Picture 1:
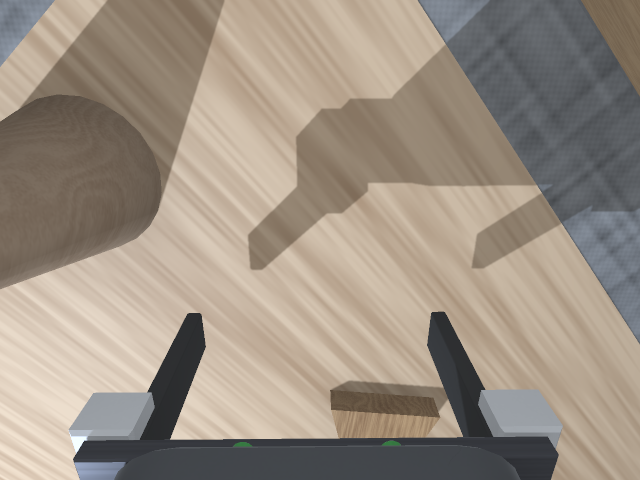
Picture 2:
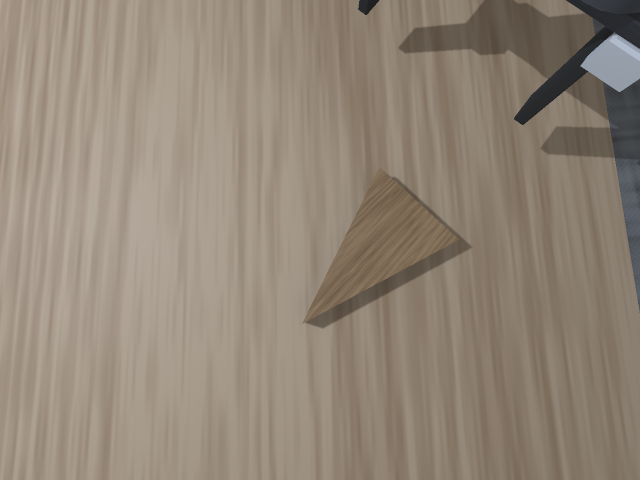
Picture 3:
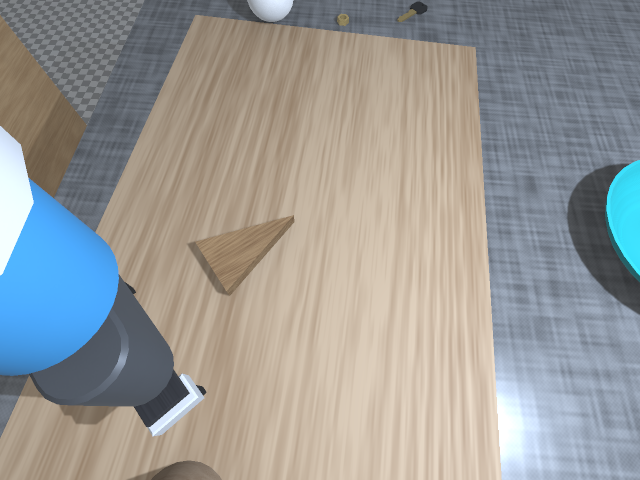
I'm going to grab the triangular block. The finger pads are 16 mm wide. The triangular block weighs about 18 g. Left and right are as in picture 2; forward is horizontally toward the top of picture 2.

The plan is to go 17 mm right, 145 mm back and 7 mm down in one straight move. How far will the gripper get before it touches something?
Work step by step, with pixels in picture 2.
Path of the gripper's tip: (446, 55) to (497, 361)
Height above the table: 30 mm to 22 mm
Nothing is in the way.
Answer: All the way
